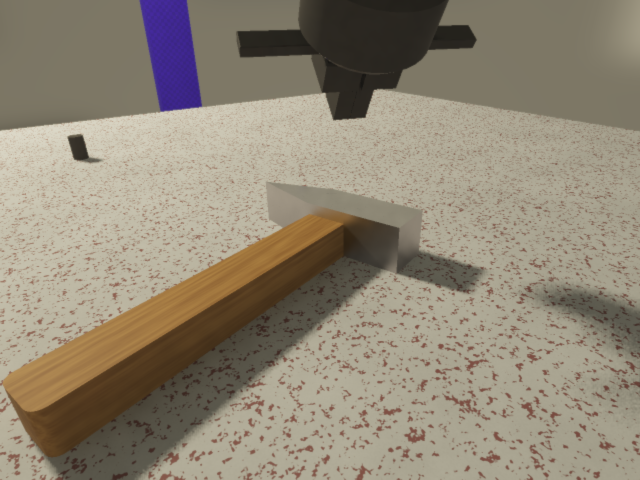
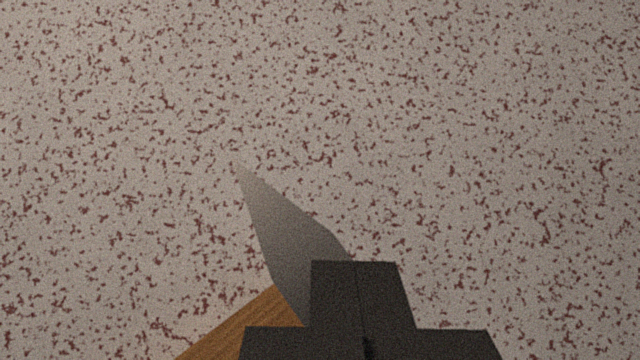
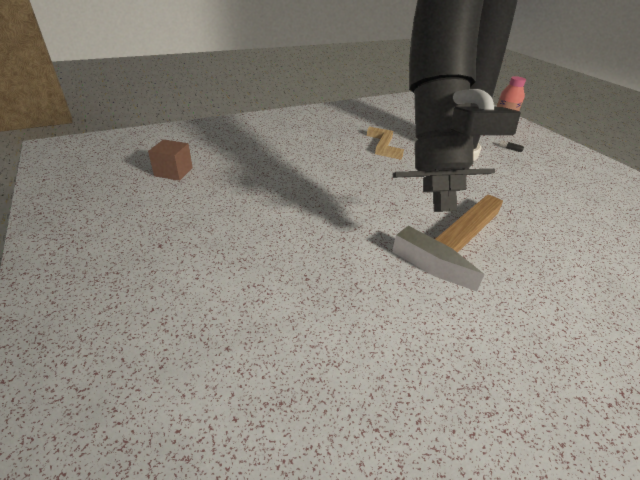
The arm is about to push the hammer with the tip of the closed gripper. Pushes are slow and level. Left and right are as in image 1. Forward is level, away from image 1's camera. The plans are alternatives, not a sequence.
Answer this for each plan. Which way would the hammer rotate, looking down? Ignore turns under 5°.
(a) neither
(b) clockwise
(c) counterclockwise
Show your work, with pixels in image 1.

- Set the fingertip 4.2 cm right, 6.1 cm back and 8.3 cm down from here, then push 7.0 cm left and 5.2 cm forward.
Center of mass: [336, 228]
Path: [426, 278] to [304, 238]
Looking along the push, its line passes 1.0 cm left of the center of mass.
Pushing on the left turns it clockwise.
Answer: b

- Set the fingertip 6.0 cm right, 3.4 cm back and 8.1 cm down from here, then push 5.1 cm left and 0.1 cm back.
Center of mass: [336, 228]
Path: [444, 251] to [361, 254]
Looking along the push, its line passes 2.3 cm left of the center of mass.
Pushing on the left turns it clockwise.
Answer: b
